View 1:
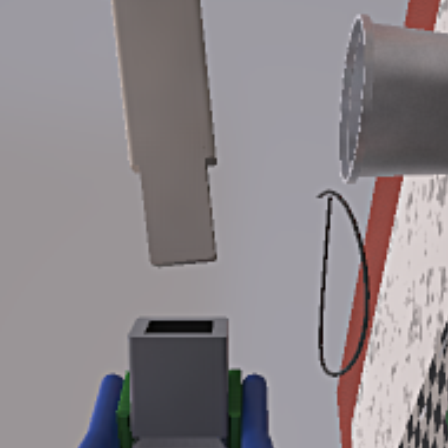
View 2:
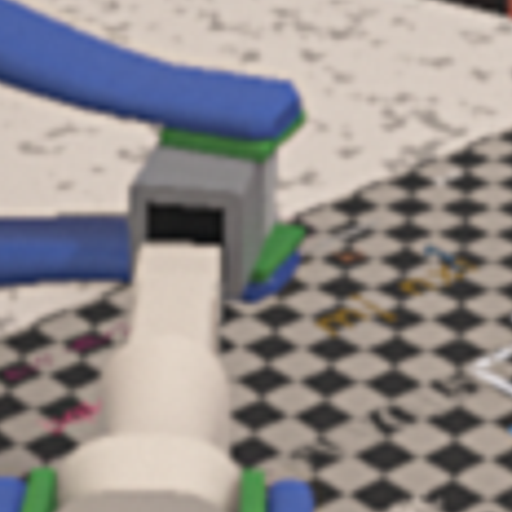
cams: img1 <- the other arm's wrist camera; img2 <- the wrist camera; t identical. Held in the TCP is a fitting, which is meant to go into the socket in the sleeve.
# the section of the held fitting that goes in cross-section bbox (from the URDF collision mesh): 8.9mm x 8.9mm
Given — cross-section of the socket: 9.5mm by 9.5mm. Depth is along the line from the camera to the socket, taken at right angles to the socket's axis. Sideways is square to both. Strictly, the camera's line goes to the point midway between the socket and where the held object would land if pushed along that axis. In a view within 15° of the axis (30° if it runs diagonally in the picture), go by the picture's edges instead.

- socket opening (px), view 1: (180, 326)
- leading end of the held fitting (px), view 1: (184, 262)
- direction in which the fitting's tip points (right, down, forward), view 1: [0.10, 0.99, 0.13]
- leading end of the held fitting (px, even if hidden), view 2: (181, 282)
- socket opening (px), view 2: (185, 241)
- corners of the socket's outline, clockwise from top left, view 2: (145, 201), (224, 207), (225, 281), (148, 275)
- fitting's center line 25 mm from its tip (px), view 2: (171, 368)
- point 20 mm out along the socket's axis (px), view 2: (144, 318)
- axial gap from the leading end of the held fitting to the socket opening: 9 mm
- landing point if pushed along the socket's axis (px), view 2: (198, 249)
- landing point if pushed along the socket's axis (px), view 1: (186, 324)
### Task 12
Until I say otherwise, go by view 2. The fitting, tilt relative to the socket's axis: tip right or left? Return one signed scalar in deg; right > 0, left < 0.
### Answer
-7
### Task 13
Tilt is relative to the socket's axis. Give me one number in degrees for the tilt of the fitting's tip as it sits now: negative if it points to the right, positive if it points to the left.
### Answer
+7°
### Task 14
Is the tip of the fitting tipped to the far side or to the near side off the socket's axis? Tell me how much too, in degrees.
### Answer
10° to the far side
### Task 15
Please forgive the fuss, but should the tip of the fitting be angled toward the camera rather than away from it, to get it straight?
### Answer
Yes
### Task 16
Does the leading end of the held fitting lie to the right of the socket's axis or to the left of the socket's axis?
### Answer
right
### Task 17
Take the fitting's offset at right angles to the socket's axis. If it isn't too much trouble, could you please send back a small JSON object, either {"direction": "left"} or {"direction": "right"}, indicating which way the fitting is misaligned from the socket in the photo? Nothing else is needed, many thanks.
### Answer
{"direction": "right"}
